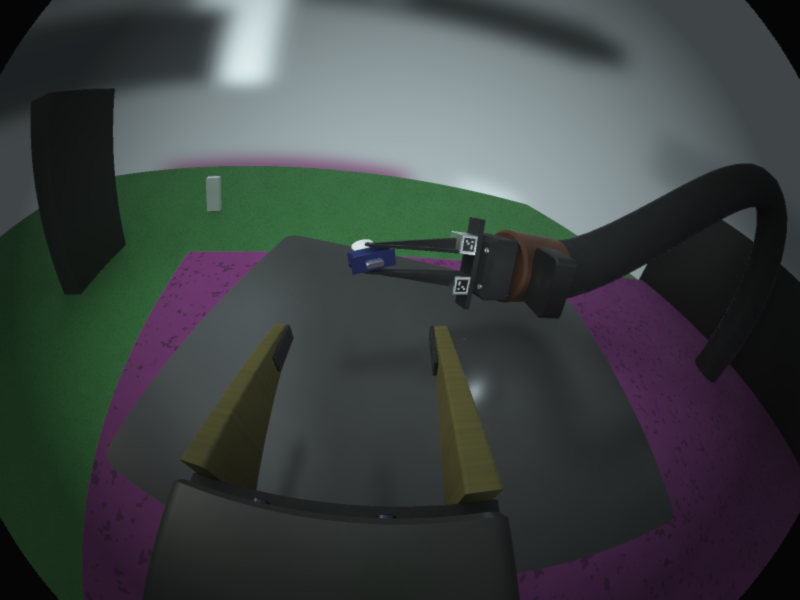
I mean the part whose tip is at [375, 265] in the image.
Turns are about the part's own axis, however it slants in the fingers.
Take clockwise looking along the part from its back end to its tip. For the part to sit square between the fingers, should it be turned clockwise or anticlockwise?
Anticlockwise

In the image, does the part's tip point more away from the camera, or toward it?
Toward

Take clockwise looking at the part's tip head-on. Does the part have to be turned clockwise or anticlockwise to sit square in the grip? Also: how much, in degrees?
Clockwise, 15 deg
